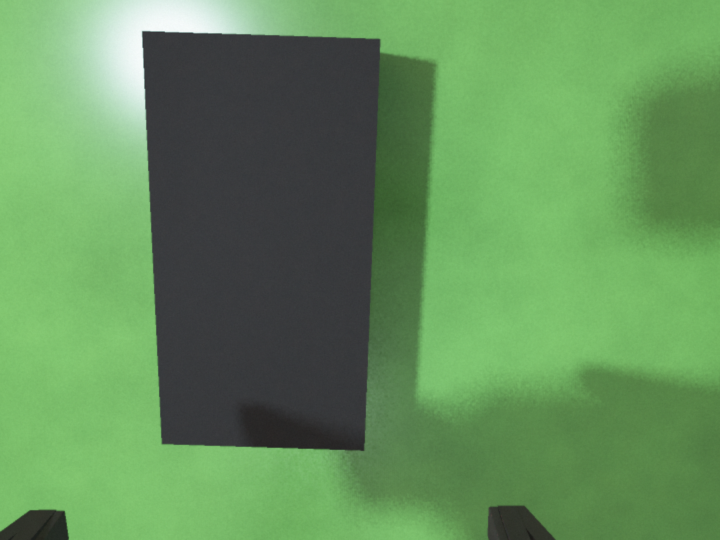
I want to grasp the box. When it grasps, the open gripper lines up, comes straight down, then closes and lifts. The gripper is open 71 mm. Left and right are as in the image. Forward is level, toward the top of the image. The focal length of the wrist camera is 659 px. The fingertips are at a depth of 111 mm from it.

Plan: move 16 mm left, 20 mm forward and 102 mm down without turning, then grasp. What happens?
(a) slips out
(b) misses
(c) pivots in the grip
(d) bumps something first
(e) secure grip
e

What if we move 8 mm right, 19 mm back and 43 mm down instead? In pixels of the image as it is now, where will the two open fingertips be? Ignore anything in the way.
(186, 481) and (483, 478)

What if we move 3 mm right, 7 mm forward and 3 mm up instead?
(71, 494) and (508, 491)
